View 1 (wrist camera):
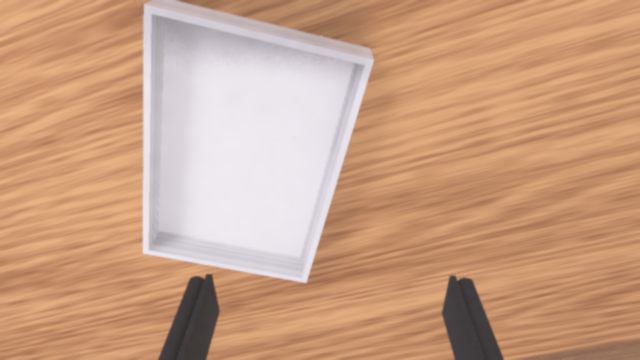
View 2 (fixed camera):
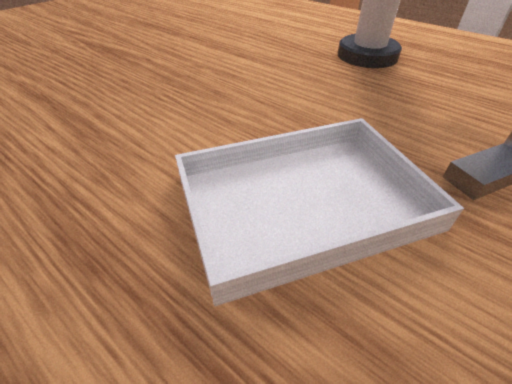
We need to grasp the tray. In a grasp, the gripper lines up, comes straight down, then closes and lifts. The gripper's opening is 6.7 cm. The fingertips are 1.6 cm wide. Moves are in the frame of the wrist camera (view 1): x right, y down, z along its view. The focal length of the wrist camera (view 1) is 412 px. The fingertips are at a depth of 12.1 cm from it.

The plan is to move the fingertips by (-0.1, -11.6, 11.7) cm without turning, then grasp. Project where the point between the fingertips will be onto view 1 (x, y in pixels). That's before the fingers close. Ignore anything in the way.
(323, 35)

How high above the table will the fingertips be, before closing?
0.7 cm

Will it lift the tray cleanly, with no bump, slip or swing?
No.

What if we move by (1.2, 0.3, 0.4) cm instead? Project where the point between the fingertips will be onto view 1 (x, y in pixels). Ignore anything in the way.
(368, 301)

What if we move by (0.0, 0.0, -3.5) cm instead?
(334, 339)

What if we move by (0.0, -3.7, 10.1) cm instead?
(325, 173)

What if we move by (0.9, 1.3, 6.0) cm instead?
(346, 286)
